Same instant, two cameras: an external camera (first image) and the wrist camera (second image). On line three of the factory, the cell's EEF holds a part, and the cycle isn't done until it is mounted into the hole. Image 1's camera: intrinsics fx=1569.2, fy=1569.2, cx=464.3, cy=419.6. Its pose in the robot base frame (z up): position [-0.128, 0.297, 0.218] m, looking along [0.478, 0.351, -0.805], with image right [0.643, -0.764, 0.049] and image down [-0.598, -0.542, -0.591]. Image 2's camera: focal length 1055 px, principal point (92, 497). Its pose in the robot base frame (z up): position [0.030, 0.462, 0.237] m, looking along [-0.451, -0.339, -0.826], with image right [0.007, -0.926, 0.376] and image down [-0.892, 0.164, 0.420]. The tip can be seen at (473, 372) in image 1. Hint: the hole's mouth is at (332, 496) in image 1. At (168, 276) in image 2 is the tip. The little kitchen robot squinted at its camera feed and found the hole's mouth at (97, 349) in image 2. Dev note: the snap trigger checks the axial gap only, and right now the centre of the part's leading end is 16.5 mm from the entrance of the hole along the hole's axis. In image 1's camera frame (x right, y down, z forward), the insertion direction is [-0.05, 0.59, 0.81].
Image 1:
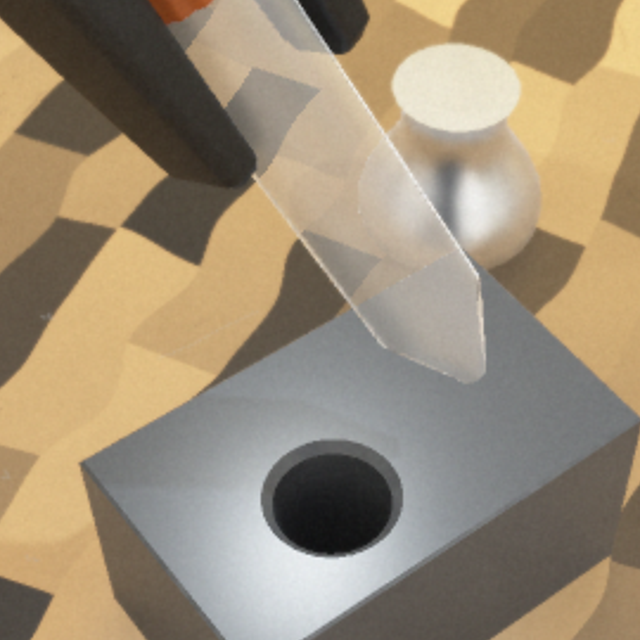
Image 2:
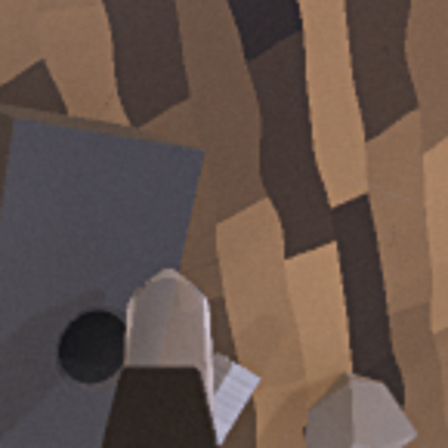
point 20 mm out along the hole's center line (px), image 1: (329, 409)
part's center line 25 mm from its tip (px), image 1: (384, 246)
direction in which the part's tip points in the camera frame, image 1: [0.43, 0.59, 0.68]
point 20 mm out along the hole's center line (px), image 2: (135, 380)
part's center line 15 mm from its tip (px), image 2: (168, 318)
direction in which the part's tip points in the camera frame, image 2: [0.05, -0.66, 0.75]
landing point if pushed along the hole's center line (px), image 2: (133, 257)
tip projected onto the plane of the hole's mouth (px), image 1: (467, 444)
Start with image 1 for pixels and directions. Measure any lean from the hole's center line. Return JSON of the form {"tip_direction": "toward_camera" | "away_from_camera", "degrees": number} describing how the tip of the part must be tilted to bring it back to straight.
{"tip_direction": "away_from_camera", "degrees": 5}
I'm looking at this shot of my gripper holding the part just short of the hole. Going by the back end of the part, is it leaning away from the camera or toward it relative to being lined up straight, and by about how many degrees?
Away from the camera, 5°
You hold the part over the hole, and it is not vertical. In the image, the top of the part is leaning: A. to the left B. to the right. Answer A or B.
A
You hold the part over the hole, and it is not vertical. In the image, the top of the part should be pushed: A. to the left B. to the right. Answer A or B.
B
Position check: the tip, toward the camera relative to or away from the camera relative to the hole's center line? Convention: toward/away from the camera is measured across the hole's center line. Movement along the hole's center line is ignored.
away
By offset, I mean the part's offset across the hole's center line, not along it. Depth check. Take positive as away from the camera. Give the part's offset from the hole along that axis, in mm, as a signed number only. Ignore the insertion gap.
+10
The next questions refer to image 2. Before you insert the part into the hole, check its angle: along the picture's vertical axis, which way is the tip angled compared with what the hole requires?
Up
